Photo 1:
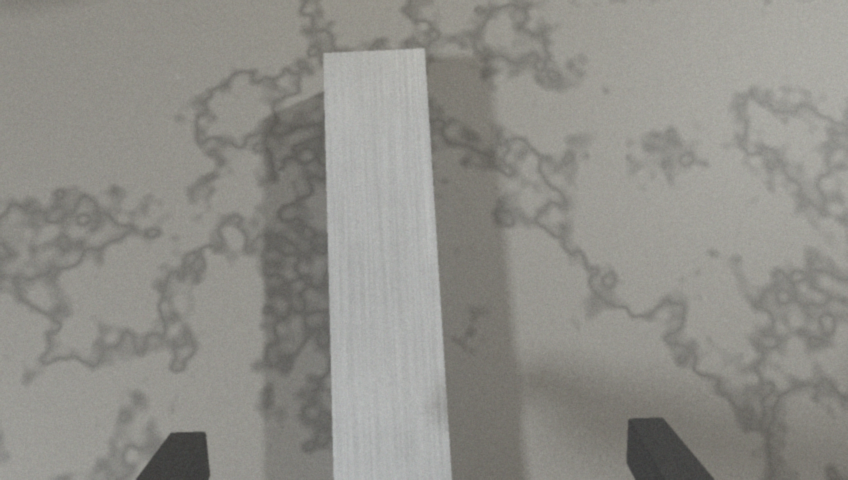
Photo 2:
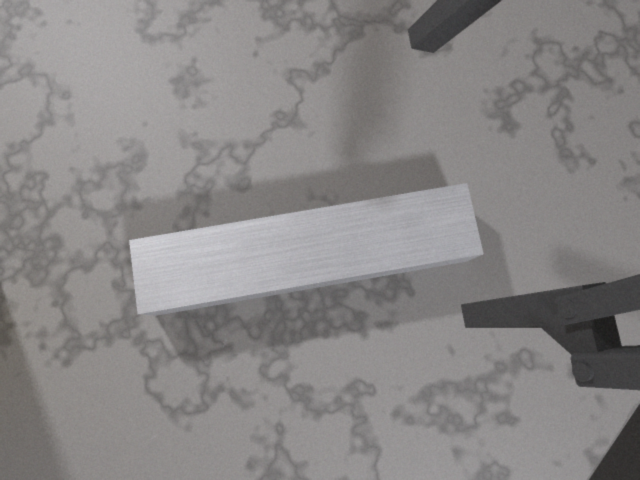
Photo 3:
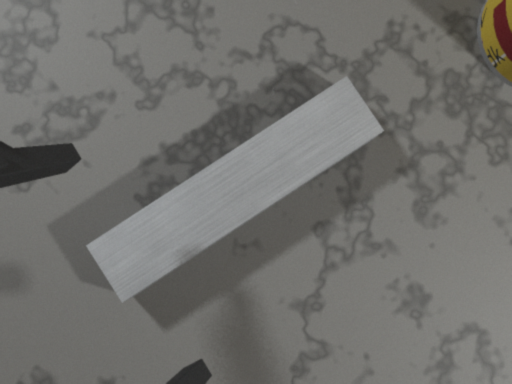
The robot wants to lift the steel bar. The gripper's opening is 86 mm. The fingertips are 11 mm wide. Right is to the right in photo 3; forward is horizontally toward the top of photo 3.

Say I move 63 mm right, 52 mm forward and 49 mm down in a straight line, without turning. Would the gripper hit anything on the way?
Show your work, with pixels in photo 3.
Path of the gripper's tip: (132, 263) to (290, 146)
Height above the table: 83 mm to 34 mm
Nothing is in the way.
Answer: No
